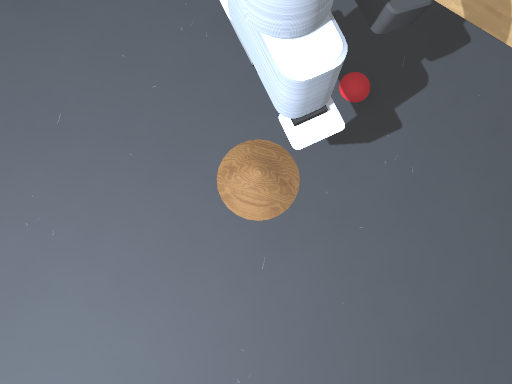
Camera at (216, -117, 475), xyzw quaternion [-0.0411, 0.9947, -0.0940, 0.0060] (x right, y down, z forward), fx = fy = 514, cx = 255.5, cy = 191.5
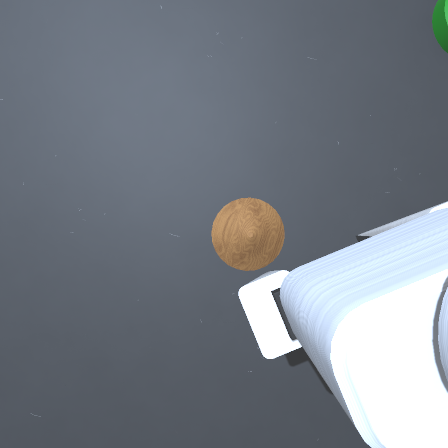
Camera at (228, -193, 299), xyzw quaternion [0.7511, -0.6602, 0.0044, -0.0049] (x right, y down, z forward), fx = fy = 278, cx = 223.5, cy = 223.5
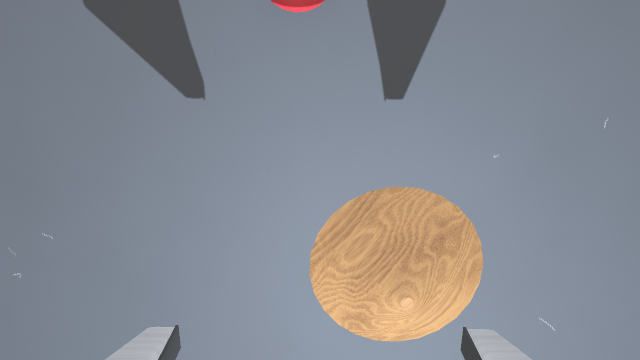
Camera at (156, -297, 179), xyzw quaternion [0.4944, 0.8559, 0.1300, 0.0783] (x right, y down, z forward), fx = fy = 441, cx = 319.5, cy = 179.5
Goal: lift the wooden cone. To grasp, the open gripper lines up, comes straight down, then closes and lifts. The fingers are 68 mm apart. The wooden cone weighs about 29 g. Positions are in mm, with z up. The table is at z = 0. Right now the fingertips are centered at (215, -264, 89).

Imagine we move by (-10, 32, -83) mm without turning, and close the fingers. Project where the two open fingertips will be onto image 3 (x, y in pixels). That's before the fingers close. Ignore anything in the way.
(316, 227) and (477, 228)

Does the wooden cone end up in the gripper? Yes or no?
No
